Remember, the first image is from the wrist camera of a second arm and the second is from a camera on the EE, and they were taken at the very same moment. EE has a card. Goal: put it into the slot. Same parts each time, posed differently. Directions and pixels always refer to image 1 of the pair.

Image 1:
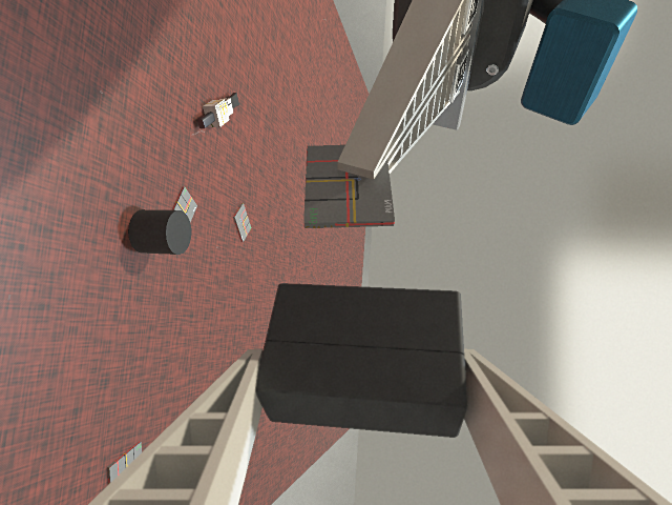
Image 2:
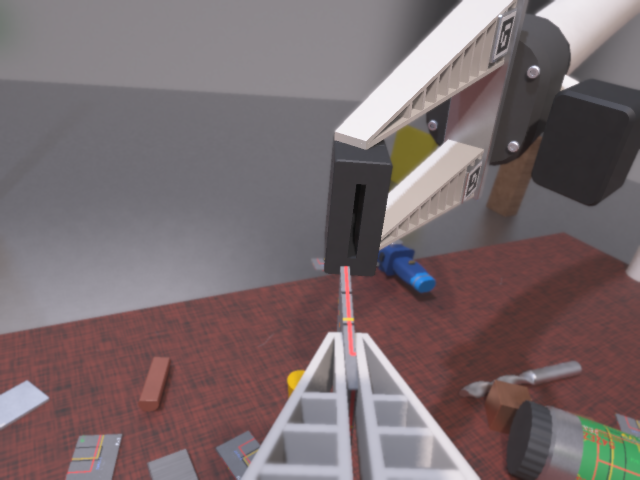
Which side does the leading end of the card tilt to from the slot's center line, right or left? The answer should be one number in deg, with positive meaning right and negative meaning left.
7
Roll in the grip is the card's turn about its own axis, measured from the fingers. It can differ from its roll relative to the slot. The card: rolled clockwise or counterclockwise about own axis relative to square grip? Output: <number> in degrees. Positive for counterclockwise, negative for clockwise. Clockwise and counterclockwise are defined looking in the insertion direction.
0
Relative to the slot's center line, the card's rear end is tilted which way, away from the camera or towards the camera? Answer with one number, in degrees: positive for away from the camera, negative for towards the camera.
0
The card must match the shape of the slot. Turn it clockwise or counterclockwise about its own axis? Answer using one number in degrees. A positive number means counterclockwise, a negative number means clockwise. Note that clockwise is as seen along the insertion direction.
-3
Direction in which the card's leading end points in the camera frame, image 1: [0.01, 0.78, -0.62]
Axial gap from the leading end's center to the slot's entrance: 27.8 mm

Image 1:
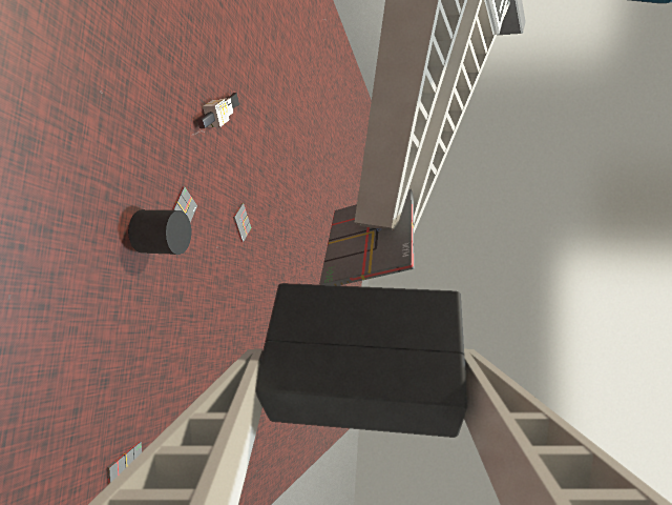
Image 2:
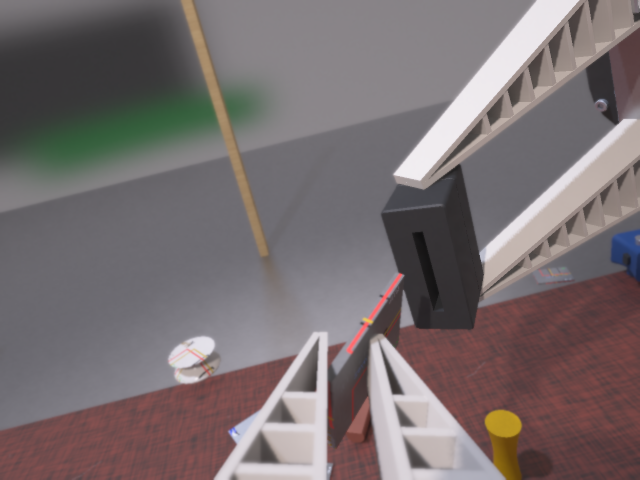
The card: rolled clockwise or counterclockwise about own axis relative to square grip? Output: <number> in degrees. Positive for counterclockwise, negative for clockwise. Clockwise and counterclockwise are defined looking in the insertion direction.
4
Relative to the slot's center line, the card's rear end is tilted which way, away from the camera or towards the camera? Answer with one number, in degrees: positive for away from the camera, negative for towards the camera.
10
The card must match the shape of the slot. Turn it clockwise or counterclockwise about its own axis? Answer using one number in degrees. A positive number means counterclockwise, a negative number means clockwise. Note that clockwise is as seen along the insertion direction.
19
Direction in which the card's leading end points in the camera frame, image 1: [-0.12, 0.65, -0.75]
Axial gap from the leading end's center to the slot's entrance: 12.1 mm

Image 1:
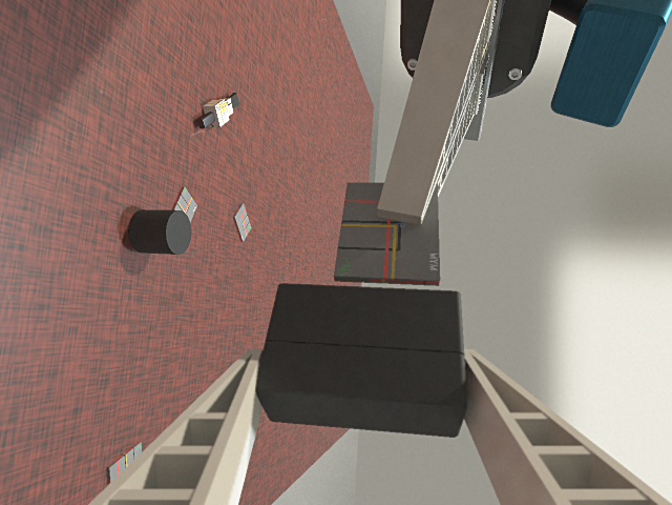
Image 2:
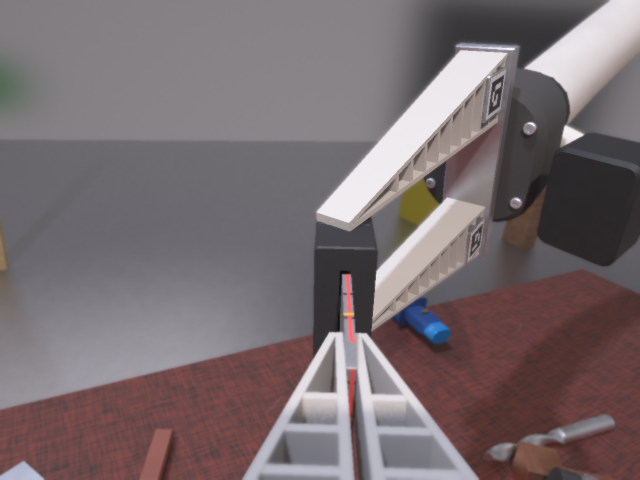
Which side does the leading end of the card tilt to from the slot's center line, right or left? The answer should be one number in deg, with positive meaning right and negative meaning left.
0
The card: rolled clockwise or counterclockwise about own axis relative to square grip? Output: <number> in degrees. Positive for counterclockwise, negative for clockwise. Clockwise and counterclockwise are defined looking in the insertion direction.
0
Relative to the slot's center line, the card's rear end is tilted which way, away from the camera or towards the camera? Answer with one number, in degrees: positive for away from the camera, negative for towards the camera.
0
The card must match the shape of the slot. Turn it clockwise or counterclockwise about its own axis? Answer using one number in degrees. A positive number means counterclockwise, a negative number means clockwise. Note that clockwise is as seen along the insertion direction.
0
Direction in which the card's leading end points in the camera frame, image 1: [-0.12, 0.77, -0.63]
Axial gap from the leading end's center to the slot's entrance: 7.1 mm

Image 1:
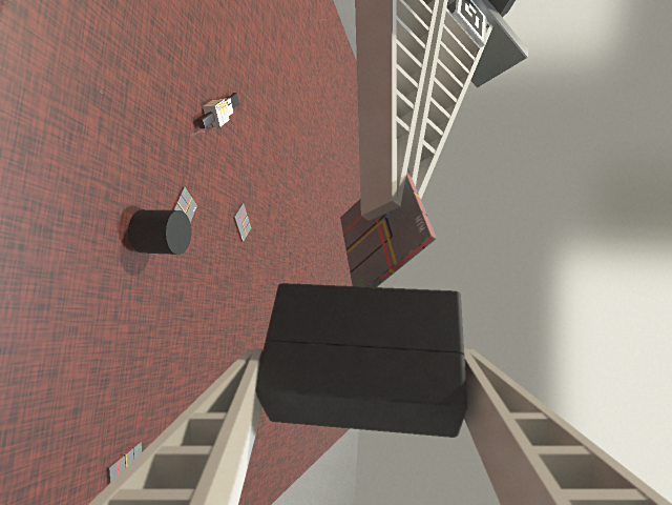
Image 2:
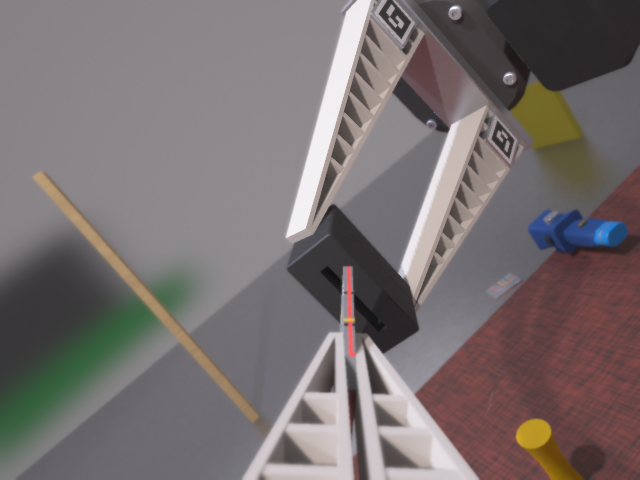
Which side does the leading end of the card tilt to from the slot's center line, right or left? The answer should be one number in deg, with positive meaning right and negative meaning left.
13
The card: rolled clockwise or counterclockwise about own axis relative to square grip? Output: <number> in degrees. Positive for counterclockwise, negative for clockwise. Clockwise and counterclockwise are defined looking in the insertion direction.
0
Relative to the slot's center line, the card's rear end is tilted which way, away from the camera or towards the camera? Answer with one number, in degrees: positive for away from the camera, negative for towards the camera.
10
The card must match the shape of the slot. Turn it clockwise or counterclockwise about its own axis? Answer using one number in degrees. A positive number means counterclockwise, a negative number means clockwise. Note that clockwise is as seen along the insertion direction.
43
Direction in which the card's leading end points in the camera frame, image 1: [0.10, 0.65, -0.75]
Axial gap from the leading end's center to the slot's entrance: 9.3 mm

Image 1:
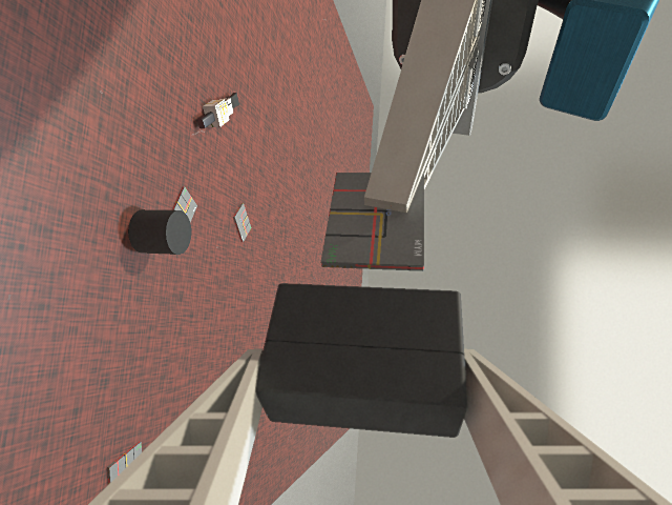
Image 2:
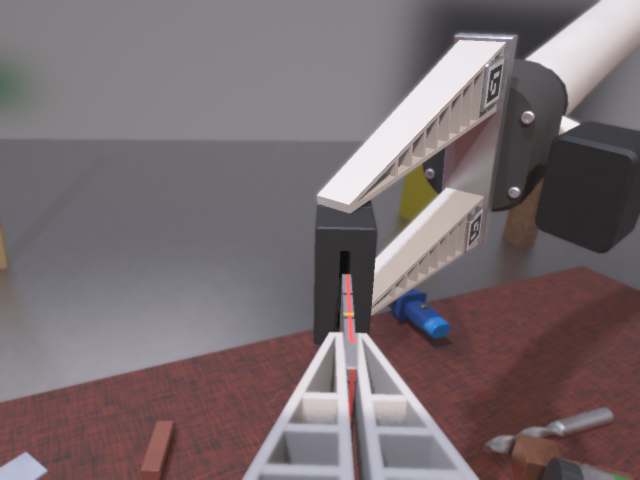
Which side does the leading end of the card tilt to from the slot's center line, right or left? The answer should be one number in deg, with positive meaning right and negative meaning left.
0
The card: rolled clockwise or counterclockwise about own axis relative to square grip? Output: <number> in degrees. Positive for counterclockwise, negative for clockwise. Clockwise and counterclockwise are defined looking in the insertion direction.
0
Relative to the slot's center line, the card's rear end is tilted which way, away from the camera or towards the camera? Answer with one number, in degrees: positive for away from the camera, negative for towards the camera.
0
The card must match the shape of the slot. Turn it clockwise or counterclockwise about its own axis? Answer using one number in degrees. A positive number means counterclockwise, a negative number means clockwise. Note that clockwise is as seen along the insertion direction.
0
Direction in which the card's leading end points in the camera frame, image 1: [-0.12, 0.77, -0.63]
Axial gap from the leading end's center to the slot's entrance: 11.1 mm

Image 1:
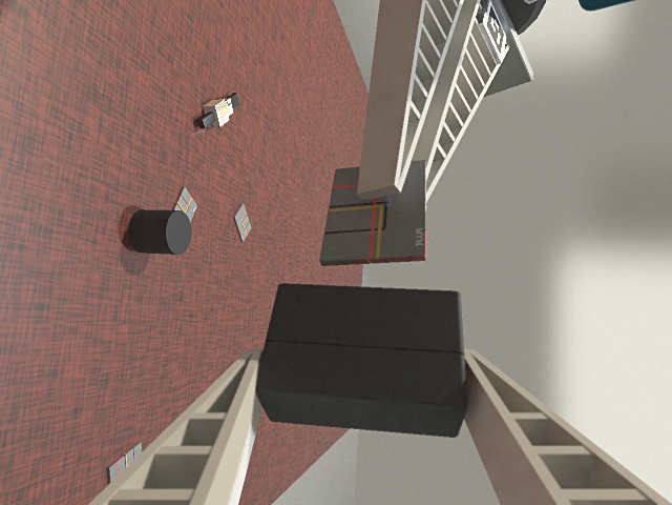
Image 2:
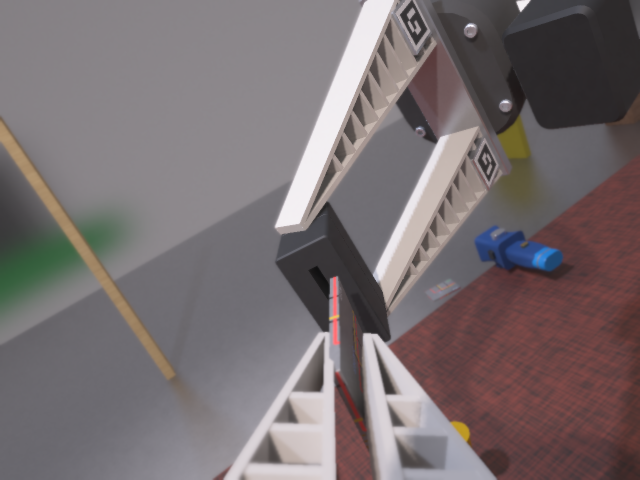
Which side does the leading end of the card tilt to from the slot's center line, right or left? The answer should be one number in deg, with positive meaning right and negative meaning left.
0
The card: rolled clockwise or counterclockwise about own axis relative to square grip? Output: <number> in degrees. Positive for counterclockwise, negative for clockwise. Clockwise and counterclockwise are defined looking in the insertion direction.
22
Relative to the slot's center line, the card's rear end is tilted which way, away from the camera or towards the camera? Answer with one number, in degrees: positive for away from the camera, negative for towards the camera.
0
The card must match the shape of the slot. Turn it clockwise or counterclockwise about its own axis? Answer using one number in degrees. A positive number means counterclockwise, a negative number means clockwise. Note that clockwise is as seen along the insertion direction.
8
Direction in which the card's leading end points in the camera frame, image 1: [-0.12, 0.77, -0.63]
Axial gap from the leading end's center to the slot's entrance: 9.2 mm
